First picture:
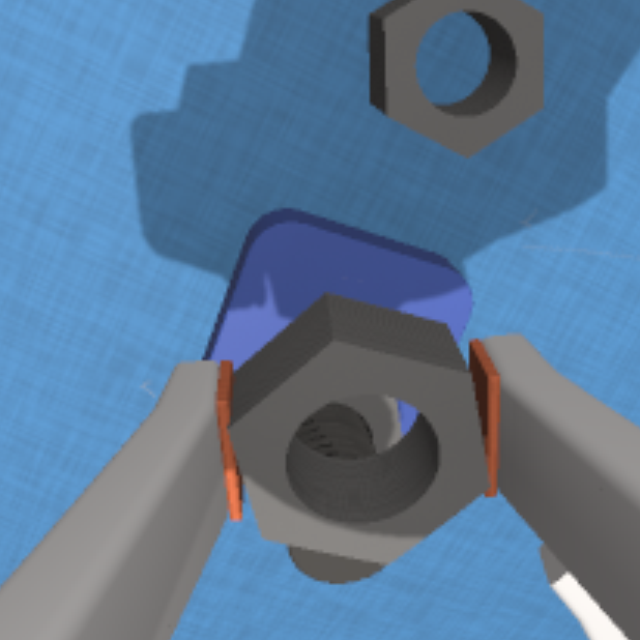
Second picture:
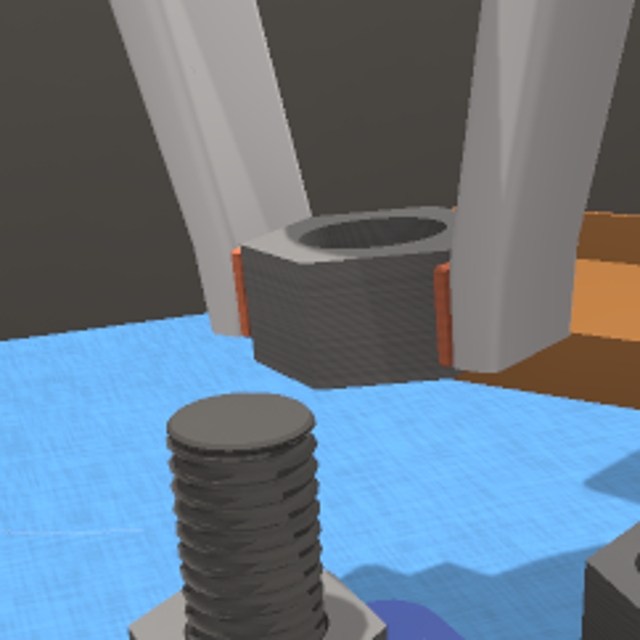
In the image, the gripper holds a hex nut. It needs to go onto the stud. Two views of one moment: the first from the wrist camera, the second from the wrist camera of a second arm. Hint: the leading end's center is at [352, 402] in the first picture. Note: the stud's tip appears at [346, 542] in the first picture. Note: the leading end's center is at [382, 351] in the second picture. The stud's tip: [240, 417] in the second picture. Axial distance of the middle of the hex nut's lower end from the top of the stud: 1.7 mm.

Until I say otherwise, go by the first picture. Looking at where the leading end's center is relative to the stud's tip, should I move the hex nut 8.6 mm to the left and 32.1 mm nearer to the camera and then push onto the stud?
Not yet. That move goes the wrong way. Tilt the hex nut's tail end 4.2° to the right, pivoting on its leading end. Shift the hex nut 8.6 mm to the left and 32.1 mm further from the camera. Then slide it straight on.
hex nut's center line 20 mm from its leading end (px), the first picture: [363, 460]
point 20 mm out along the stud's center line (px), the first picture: [362, 607]
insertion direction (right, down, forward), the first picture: [-0.09, -0.18, 0.98]
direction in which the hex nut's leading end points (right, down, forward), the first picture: [-0.02, -0.19, 0.98]
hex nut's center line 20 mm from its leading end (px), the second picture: [372, 234]
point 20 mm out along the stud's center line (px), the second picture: [230, 292]
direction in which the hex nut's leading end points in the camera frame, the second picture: [0.09, 0.91, 0.41]
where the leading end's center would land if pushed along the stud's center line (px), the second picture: [382, 360]
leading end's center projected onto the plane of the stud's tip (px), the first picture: [351, 397]
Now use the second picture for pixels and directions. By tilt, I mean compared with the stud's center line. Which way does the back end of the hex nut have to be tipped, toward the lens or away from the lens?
Toward the lens
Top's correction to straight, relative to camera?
2.9° toward the camera.
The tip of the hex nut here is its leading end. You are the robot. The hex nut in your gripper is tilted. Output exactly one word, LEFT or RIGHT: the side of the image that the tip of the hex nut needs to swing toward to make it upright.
LEFT
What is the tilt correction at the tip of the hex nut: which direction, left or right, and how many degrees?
Left, 3.2°
